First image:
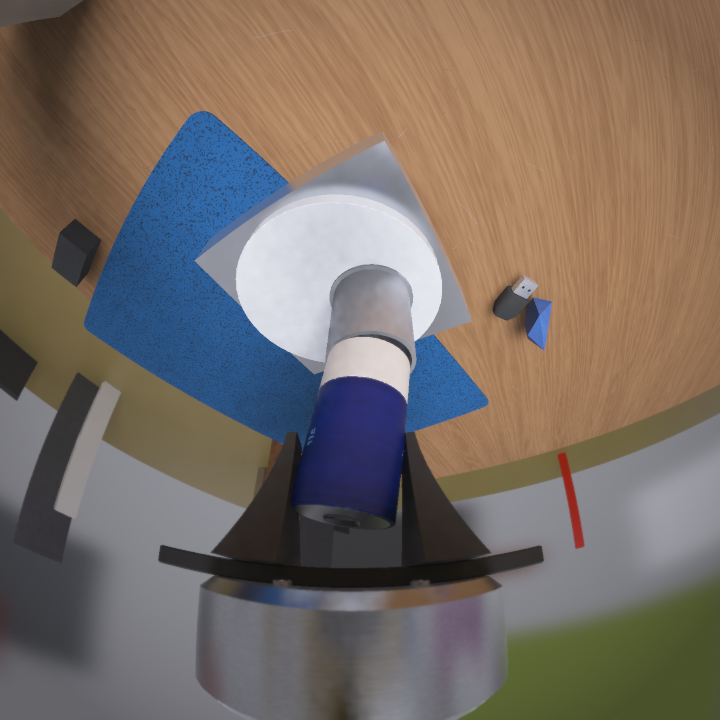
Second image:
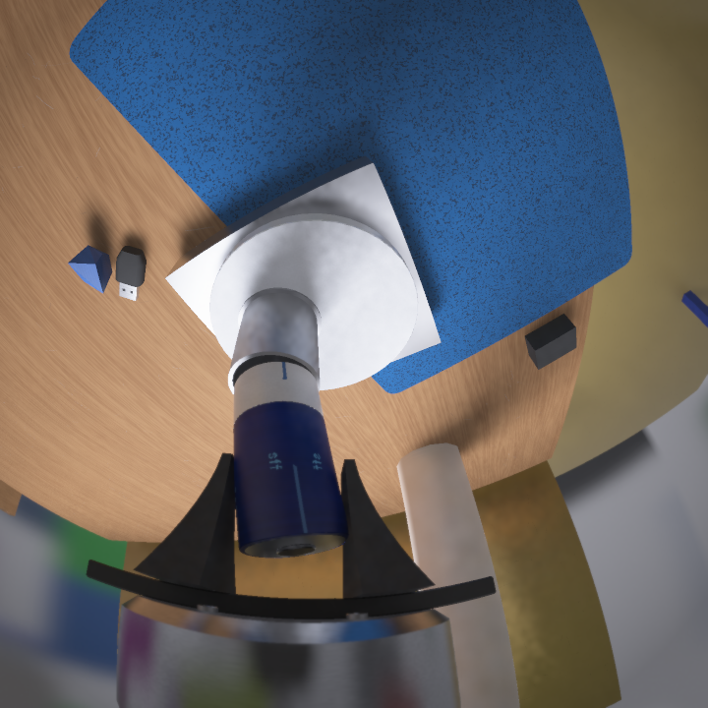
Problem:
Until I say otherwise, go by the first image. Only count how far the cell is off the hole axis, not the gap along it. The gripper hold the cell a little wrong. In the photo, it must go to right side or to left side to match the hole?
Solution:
Right side

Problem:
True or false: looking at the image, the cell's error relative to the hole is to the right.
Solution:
False

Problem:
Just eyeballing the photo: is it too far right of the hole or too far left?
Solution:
It's too far left.

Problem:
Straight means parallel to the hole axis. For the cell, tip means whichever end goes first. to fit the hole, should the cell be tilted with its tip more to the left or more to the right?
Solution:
left
